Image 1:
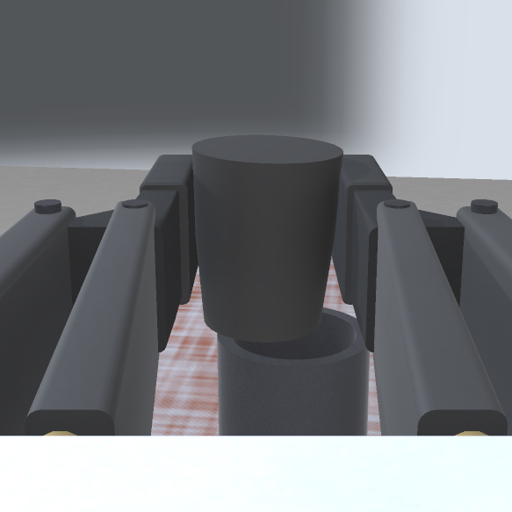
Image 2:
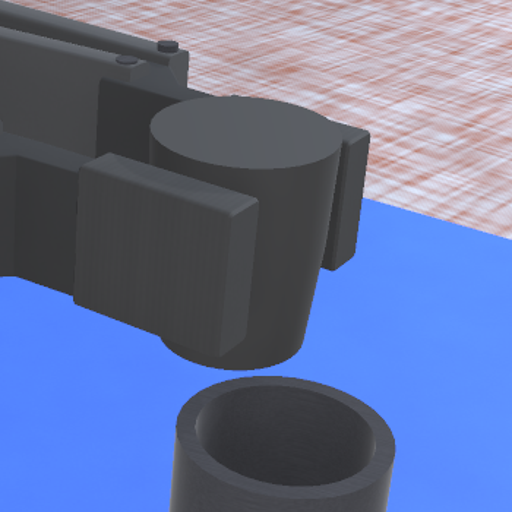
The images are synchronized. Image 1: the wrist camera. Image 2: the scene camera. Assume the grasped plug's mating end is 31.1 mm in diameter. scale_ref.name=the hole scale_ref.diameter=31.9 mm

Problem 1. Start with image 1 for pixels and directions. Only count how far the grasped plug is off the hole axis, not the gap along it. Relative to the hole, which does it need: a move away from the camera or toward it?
away

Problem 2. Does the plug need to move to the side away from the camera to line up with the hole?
Yes

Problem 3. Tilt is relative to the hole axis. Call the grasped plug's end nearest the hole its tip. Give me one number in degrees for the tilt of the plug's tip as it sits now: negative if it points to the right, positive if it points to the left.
+1.8°

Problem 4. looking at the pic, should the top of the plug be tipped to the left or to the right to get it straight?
left
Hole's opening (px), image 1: (293, 332)
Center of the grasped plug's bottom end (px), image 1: (262, 318)
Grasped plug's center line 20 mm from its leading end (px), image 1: (264, 235)
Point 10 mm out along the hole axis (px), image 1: (293, 295)
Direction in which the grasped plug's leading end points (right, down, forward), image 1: [-0.03, 0.97, 0.25]
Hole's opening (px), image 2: (285, 432)
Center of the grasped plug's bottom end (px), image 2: (230, 331)
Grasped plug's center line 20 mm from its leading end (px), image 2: (238, 233)
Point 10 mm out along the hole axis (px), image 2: (291, 383)
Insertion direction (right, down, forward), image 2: [-0.07, 0.92, 0.39]
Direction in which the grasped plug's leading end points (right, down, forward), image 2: [-0.05, 0.91, 0.42]
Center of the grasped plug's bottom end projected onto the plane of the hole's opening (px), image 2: (225, 382)
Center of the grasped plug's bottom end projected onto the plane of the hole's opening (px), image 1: (262, 361)
